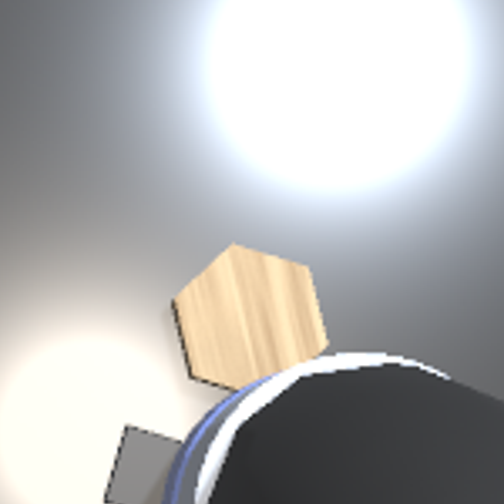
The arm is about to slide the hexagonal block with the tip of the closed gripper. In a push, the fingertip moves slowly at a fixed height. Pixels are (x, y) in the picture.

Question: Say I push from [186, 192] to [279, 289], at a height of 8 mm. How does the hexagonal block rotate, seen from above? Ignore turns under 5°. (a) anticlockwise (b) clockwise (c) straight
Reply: b
